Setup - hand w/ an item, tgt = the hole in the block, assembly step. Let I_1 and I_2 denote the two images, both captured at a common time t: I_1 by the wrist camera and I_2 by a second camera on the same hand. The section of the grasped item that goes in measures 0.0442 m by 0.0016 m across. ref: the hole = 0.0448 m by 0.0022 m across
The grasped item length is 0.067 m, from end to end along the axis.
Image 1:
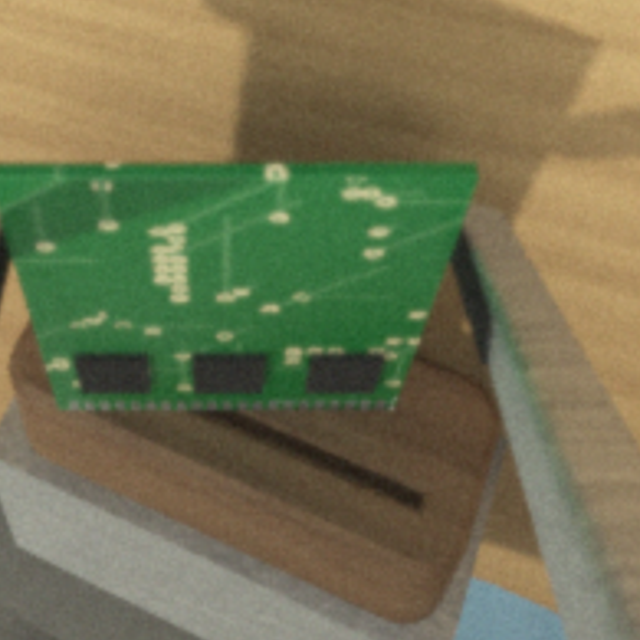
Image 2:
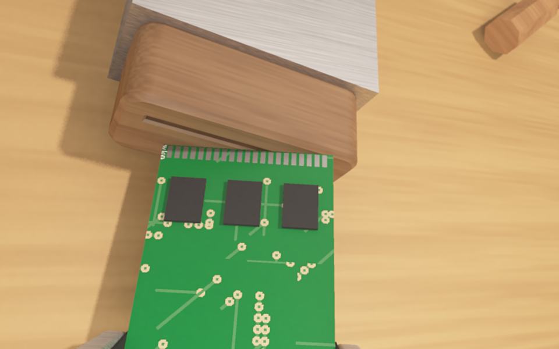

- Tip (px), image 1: [226, 404]
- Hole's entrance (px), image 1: [257, 427]
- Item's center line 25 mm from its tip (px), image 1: [228, 336]
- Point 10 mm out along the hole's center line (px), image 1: [260, 397]
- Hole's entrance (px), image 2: [232, 143]
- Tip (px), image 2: [248, 151]
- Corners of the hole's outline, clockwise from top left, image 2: [146, 116], [310, 163], [306, 166], [144, 121]
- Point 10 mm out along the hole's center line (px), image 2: [228, 178]
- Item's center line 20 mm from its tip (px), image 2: [242, 220]
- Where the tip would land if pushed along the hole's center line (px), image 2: [248, 150]
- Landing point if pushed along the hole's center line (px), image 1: [226, 405]

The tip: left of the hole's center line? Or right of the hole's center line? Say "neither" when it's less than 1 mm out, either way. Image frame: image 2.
Right

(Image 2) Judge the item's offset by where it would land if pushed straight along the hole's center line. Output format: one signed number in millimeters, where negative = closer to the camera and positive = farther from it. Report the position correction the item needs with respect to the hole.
-3

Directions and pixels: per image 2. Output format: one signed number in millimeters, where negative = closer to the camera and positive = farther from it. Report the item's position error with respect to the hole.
3

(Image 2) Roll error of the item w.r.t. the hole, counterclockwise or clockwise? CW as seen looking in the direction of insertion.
Counterclockwise

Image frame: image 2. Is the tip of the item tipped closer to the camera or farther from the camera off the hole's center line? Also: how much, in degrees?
4.2° farther

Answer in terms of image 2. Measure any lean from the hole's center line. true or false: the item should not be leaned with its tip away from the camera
true
